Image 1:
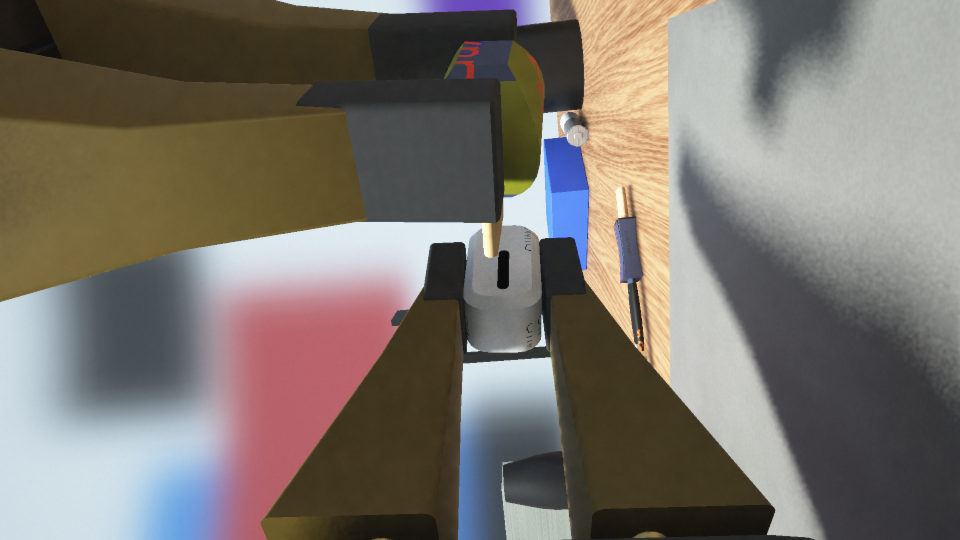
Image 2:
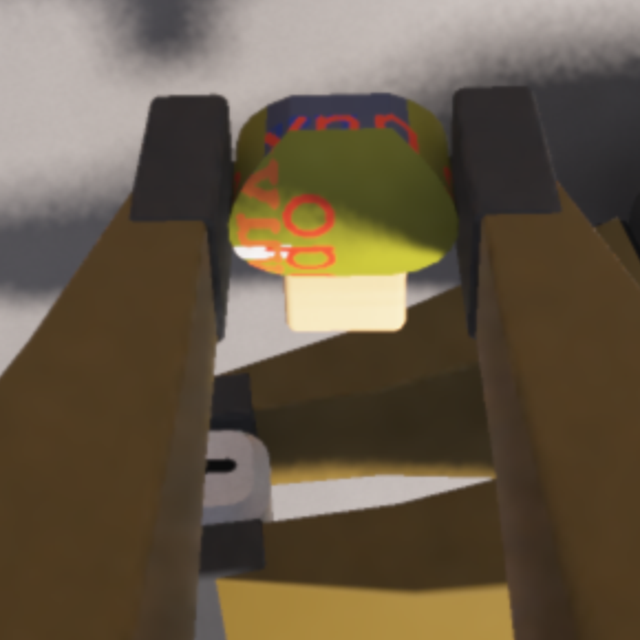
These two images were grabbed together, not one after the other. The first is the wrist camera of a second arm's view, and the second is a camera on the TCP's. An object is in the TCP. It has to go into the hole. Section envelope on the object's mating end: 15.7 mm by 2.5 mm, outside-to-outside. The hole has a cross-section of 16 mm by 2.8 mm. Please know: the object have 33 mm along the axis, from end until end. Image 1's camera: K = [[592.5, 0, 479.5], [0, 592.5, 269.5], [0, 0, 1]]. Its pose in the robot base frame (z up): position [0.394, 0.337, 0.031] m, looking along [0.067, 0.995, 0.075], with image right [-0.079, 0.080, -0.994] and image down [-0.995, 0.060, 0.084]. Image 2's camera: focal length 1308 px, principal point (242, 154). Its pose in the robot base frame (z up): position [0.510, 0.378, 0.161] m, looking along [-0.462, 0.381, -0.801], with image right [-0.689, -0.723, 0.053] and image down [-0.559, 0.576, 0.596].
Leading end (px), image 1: (494, 234)
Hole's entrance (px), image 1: (503, 268)
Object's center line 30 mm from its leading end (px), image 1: (486, 73)
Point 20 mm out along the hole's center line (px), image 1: (500, 197)
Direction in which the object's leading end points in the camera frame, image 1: [0.06, 0.80, 0.59]
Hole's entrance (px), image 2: (181, 467)
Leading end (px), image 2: (345, 324)
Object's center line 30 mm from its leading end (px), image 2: (340, 134)
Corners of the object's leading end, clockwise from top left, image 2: (290, 319), (400, 317), (401, 329), (290, 331)
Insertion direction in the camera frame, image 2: [0.06, 0.83, 0.55]
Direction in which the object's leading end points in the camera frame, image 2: [0.06, 0.83, 0.55]
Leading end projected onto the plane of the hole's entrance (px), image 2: (348, 461)
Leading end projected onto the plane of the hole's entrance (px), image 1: (499, 336)

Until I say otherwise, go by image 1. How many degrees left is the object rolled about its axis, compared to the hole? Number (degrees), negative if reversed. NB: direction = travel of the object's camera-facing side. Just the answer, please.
3.5

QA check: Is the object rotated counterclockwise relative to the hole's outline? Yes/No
No

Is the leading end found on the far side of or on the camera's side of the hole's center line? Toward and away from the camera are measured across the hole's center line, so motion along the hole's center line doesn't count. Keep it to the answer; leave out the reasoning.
Camera's side

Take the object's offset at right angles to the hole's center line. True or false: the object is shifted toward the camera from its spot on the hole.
True

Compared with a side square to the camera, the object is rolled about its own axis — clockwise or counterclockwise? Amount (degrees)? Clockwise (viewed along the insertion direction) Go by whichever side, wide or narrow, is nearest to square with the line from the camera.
Clockwise, 6.8 degrees

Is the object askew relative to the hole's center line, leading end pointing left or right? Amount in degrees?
0.0 degrees
